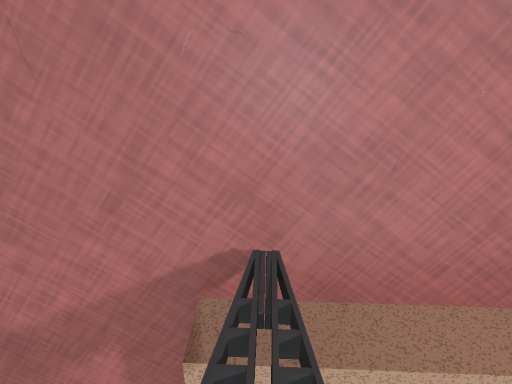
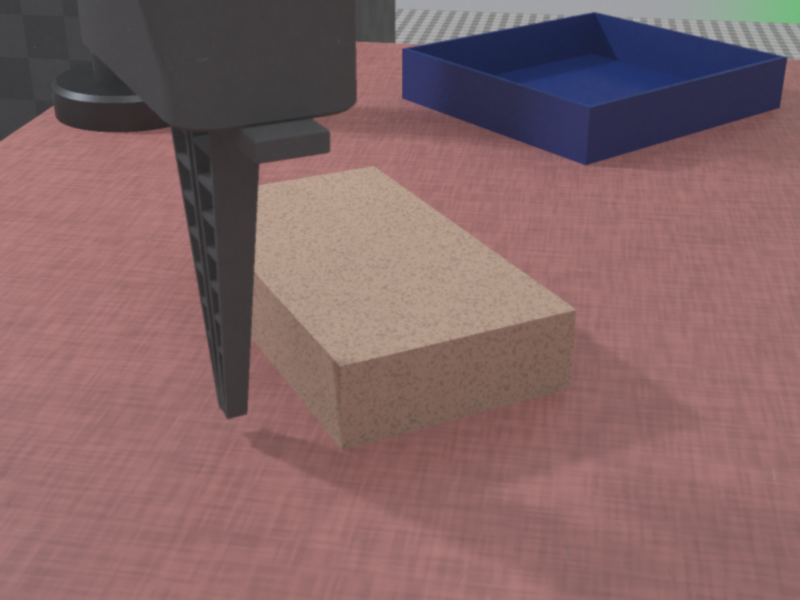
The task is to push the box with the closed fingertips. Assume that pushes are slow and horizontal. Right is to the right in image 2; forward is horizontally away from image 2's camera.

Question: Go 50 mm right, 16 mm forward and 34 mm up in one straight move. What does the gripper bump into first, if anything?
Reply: The box
